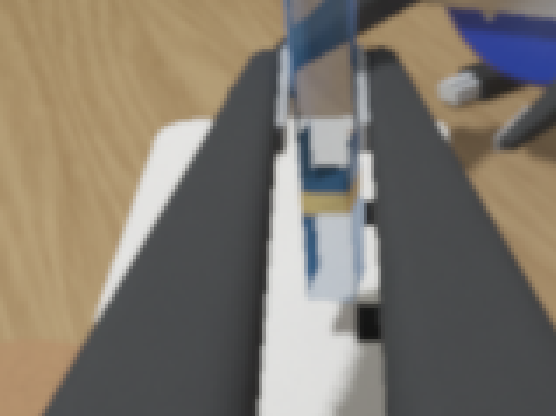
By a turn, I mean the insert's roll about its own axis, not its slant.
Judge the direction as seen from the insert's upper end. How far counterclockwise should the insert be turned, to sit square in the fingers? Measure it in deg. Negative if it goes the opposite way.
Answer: 11
